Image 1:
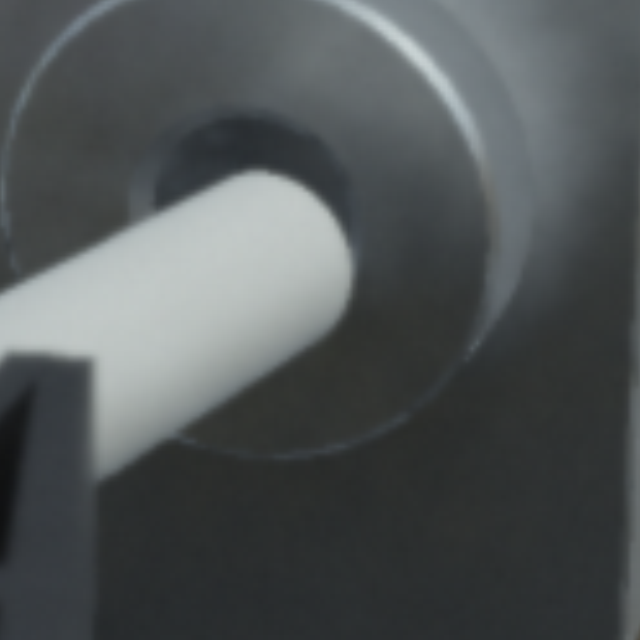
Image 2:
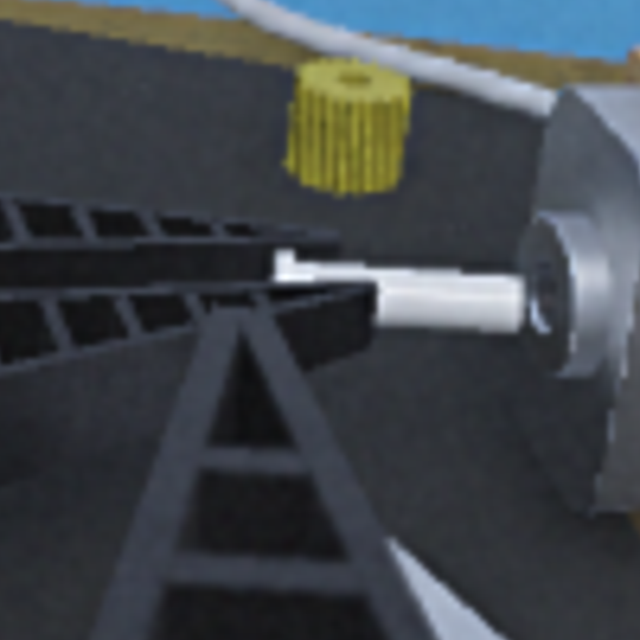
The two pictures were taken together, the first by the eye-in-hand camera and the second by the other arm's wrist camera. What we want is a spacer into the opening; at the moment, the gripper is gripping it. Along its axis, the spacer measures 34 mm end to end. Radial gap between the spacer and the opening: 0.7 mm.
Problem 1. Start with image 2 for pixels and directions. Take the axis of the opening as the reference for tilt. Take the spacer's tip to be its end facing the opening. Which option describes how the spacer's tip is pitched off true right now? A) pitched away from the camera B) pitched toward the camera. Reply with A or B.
B
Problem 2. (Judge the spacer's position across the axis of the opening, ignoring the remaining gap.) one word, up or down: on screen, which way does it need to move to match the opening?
up
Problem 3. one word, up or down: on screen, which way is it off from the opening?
down
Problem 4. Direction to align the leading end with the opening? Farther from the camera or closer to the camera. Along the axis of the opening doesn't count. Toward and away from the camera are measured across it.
farther
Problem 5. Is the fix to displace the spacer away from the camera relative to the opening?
Yes
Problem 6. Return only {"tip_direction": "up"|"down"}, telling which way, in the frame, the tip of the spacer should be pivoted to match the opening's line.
{"tip_direction": "up"}
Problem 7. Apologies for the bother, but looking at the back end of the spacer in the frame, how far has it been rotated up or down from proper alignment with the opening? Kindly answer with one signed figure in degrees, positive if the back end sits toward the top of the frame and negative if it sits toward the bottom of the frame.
+6°
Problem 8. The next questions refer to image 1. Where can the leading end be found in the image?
[269, 261]
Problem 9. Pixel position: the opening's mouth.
[245, 221]
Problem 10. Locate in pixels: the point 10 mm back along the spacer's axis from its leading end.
[125, 344]
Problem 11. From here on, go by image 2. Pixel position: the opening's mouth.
[542, 295]
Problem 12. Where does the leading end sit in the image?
[516, 305]
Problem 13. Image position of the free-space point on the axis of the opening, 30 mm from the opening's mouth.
[338, 303]
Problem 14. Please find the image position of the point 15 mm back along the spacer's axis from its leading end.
[410, 298]
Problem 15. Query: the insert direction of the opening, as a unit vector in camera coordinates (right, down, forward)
[0.94, 0.02, 0.33]
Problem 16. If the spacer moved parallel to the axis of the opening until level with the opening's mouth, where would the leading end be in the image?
[550, 303]
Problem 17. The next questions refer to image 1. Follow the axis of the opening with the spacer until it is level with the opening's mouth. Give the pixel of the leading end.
[312, 220]
